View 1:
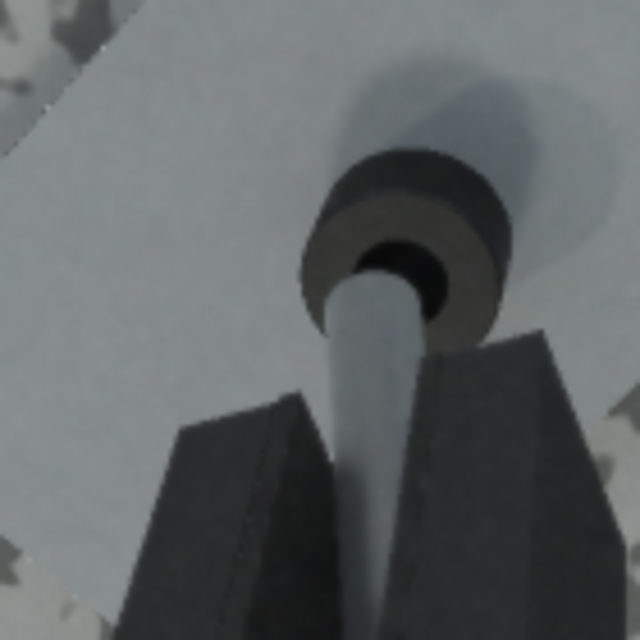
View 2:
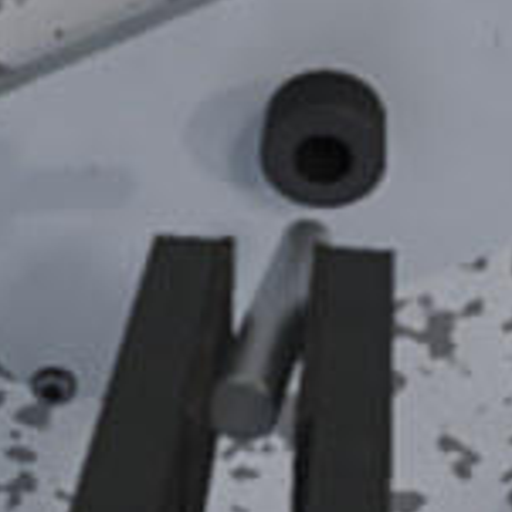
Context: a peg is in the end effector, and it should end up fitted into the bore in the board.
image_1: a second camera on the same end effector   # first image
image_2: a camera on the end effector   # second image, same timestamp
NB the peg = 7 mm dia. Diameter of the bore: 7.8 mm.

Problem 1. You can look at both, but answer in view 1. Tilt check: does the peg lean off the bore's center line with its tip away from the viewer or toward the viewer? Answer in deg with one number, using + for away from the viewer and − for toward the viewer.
-6.8

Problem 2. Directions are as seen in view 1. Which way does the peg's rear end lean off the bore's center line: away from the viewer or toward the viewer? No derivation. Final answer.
away

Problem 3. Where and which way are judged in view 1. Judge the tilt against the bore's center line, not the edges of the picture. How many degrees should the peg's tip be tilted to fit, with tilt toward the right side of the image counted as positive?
14.2°

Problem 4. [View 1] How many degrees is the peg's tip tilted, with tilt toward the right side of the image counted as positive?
-14.2°

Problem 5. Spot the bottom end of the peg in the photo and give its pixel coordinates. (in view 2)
(308, 245)

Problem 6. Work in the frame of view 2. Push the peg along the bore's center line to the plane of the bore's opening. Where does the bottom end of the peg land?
(313, 184)

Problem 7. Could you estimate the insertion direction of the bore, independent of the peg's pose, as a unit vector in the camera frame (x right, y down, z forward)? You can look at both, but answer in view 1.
[0.10, -0.32, 0.94]

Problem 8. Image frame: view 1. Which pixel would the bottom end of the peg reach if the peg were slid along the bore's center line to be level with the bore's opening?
(396, 237)

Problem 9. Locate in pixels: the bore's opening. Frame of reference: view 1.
(400, 284)

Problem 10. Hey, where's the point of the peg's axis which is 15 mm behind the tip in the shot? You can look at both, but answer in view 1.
(383, 441)

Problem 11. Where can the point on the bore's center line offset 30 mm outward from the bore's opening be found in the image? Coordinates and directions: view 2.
(313, 317)

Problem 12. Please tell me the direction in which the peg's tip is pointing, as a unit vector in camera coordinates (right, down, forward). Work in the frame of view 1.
[-0.11, -0.49, 0.87]

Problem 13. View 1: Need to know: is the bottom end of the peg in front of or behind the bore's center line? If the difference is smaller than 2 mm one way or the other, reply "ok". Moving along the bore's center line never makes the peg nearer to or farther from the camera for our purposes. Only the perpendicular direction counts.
in front

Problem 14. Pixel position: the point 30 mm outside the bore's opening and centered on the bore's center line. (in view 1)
(336, 479)

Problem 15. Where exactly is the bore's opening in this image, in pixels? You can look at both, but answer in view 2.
(323, 159)

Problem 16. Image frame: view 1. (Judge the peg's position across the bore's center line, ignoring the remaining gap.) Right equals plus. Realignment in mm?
1 mm

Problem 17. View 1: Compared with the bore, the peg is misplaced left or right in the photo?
Left

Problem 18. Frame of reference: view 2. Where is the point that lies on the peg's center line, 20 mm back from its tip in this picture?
(278, 320)

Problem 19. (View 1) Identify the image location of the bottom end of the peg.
(372, 307)

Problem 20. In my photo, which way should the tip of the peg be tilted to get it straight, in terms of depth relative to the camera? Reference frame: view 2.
Toward the camera

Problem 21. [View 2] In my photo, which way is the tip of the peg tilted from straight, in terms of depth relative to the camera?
Away from the camera
